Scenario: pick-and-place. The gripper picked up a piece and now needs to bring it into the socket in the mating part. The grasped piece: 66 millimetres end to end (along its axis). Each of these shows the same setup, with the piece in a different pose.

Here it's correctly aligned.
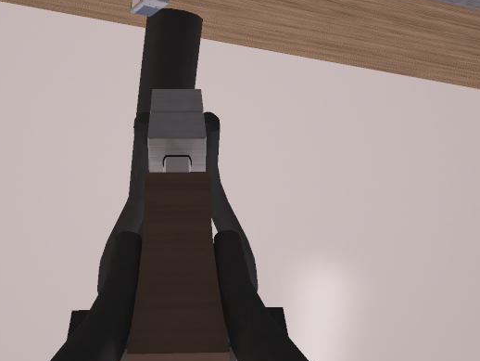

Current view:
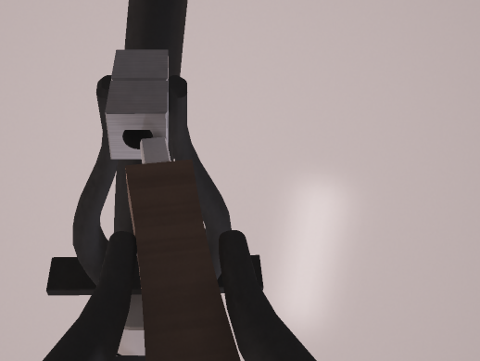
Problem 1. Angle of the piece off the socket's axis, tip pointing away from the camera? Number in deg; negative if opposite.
-1
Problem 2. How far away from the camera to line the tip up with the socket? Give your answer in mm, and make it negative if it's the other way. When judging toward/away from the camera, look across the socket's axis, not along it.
-1
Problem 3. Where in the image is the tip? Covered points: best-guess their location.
(153, 143)
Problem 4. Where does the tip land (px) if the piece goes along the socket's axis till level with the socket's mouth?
(153, 142)
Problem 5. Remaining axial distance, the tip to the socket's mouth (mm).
1 mm

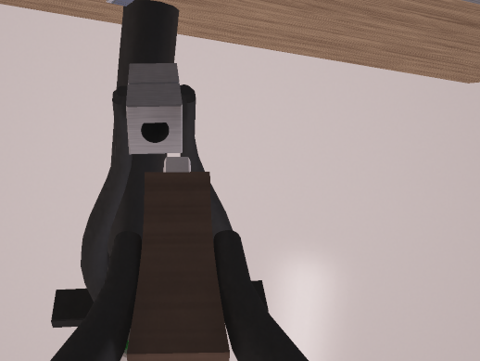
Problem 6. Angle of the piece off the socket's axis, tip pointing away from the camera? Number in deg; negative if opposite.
0
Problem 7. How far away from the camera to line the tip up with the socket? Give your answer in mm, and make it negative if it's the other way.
-5
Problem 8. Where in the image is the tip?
(177, 163)
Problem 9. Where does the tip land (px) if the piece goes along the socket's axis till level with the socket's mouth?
(175, 144)
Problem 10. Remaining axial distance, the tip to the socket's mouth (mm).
10 mm

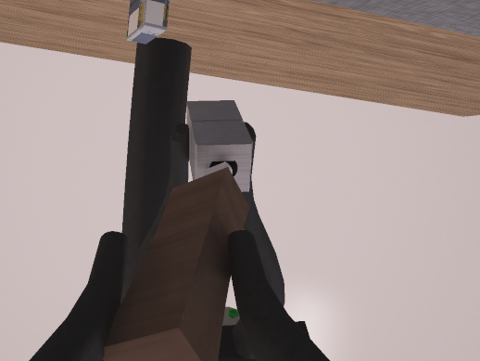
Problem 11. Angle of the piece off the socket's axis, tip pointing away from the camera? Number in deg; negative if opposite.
4
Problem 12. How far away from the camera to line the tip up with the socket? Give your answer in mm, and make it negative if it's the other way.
0
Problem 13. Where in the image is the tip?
(219, 171)
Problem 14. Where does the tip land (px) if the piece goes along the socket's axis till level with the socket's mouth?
(218, 168)
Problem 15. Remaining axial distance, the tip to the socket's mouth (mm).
1 mm
